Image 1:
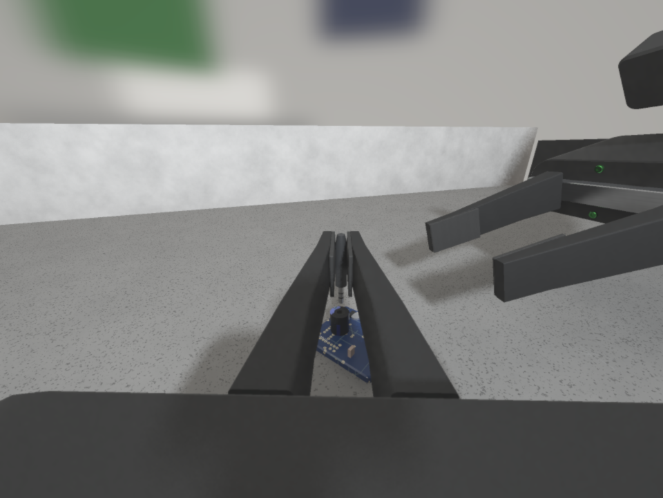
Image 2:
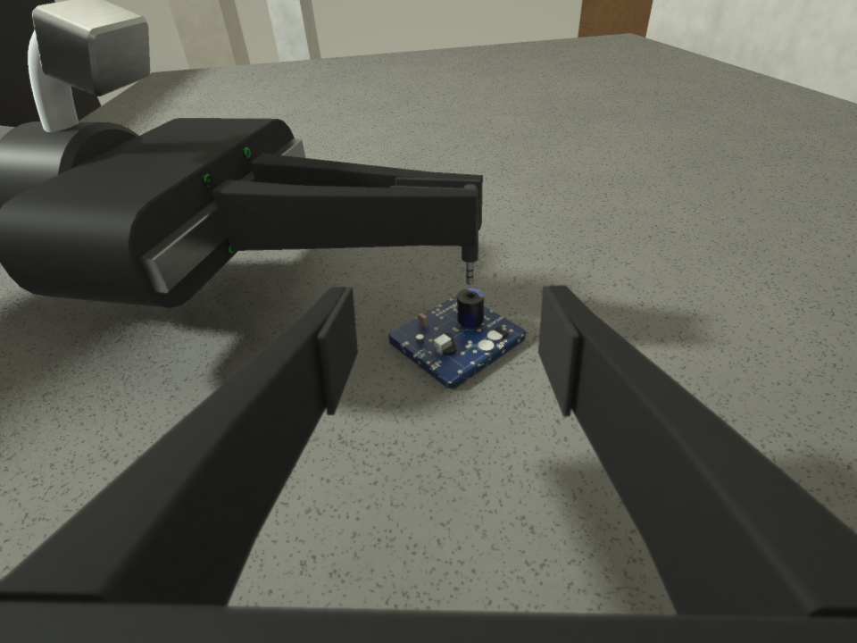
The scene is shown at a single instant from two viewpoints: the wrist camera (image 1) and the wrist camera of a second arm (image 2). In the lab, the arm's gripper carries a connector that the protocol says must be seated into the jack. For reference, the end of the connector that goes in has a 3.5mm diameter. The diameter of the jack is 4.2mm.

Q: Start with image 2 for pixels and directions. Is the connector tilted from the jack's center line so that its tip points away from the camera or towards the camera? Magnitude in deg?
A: 0°

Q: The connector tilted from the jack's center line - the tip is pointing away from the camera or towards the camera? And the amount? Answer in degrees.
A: 0°
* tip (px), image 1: (341, 302)
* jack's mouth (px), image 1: (339, 311)
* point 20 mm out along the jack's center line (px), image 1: (339, 286)
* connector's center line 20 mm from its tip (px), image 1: (341, 276)
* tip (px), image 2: (469, 283)
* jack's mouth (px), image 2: (470, 295)
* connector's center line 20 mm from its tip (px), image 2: (469, 246)
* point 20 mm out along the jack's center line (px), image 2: (470, 260)
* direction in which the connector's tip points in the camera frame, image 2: [0.05, 0.78, 0.62]
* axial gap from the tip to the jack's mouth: 7.8 mm
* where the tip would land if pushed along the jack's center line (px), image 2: (469, 296)
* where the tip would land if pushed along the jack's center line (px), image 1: (341, 312)
